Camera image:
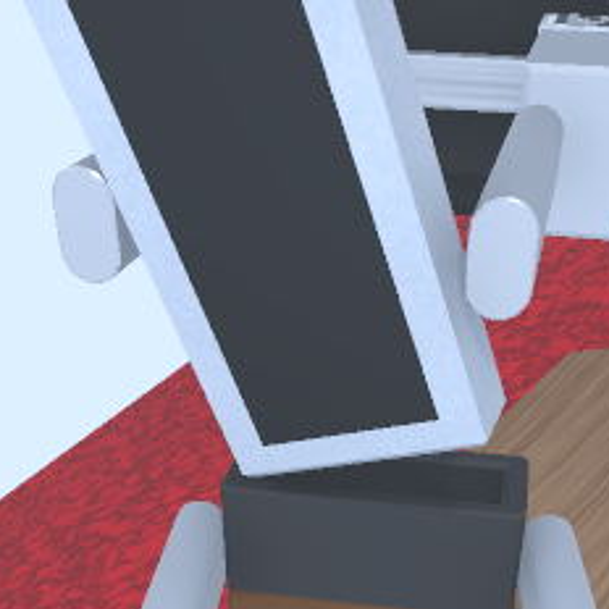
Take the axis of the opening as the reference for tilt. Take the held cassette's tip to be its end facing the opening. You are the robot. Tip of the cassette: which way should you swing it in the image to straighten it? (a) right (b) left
b

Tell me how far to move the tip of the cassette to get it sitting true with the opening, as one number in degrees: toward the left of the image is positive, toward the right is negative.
20°

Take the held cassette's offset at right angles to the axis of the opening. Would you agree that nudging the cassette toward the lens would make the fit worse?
Yes

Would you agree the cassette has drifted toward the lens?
Yes

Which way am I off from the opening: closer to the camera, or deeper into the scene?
Closer to the camera.

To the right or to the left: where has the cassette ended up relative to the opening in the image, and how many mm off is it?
To the left, 1 mm

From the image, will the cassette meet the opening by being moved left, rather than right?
No

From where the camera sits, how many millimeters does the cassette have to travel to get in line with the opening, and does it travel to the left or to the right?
1 mm, to the right

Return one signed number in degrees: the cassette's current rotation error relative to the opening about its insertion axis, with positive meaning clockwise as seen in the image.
11

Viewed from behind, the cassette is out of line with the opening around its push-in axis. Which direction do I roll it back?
Counterclockwise

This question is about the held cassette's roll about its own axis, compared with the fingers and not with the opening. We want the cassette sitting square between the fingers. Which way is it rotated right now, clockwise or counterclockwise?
Right now it's rotated clockwise, by 8°.

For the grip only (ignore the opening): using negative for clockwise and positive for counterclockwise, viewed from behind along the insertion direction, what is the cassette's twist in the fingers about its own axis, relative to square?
-8°

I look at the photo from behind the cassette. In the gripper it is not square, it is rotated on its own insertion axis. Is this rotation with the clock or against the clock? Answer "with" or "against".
with
